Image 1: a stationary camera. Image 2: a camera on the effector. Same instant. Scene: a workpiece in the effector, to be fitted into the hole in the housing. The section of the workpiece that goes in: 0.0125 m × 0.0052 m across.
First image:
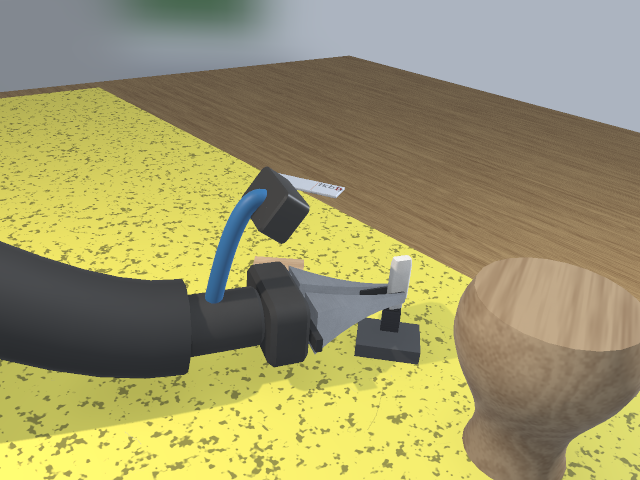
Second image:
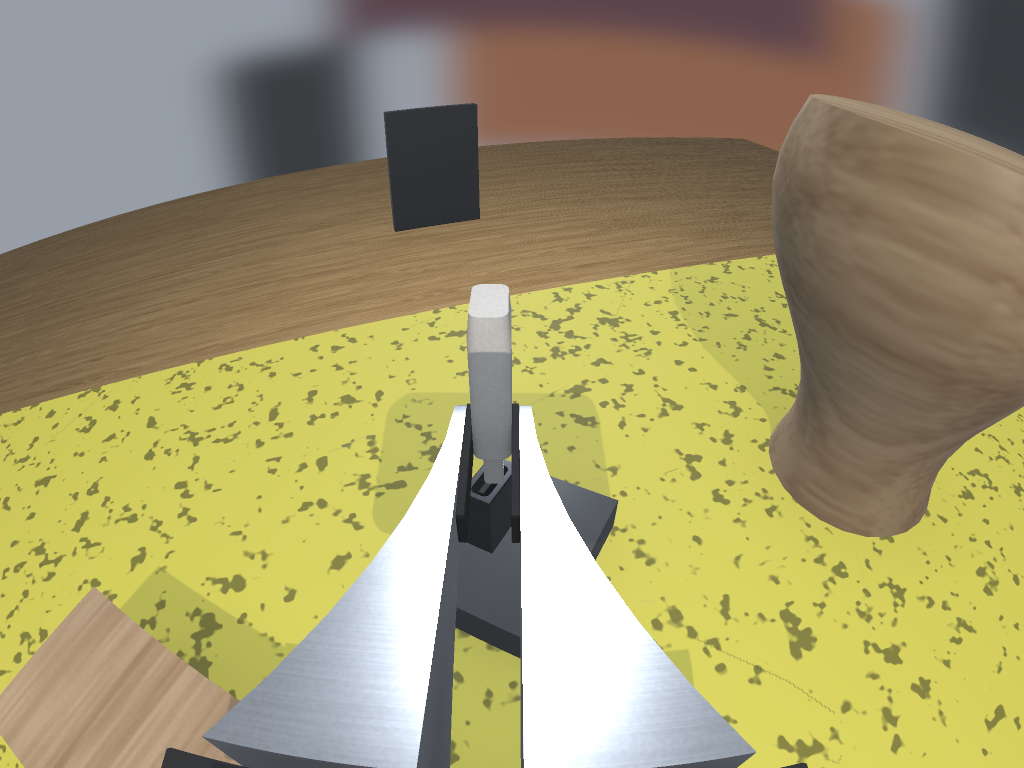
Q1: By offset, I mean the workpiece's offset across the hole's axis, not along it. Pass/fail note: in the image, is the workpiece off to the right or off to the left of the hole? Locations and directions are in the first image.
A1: Off to the right

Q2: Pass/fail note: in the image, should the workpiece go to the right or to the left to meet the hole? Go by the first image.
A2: To the left

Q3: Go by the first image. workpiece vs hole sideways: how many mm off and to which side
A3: 2.4 mm, right

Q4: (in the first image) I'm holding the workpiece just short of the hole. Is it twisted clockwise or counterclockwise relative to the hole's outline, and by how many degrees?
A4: Counterclockwise, 28 degrees.
